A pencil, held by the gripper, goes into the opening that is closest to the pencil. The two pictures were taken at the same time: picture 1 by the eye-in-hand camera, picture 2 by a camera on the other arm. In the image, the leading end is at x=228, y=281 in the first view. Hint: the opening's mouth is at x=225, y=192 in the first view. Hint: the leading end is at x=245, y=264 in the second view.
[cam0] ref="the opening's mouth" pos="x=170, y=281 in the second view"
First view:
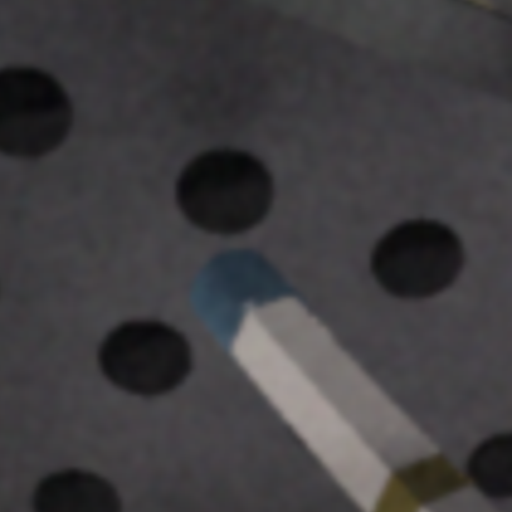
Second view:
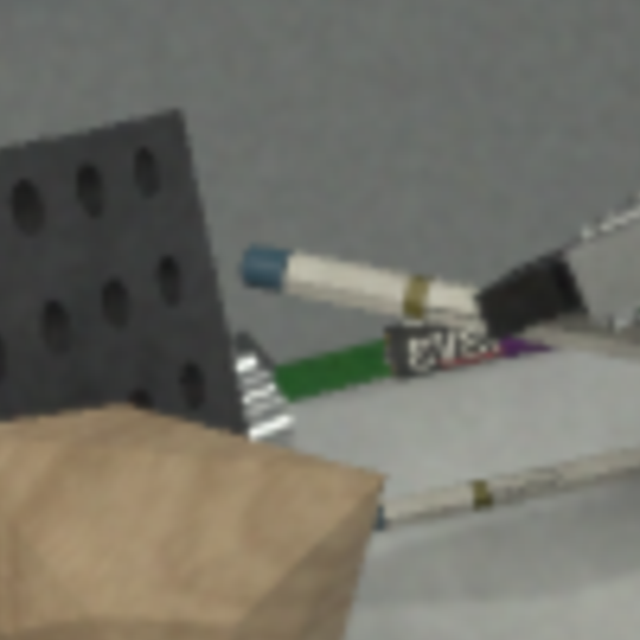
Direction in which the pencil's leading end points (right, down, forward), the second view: [-0.91, -0.24, 0.33]
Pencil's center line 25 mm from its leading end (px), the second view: x=372, y=288
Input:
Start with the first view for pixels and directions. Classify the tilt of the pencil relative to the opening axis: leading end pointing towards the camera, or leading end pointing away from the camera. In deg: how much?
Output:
5.3 degrees towards
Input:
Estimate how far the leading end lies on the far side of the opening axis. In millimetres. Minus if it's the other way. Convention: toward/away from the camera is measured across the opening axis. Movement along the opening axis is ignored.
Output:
0
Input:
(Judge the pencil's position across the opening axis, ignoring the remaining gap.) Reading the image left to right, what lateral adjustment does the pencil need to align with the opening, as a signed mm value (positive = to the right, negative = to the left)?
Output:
+1 mm
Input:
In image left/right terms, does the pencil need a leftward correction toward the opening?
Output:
No
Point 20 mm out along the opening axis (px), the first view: x=240, y=296
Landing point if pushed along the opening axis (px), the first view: x=216, y=193
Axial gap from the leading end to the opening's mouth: 17 mm
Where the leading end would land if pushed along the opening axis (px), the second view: x=168, y=277
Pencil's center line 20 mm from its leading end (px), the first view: x=337, y=408
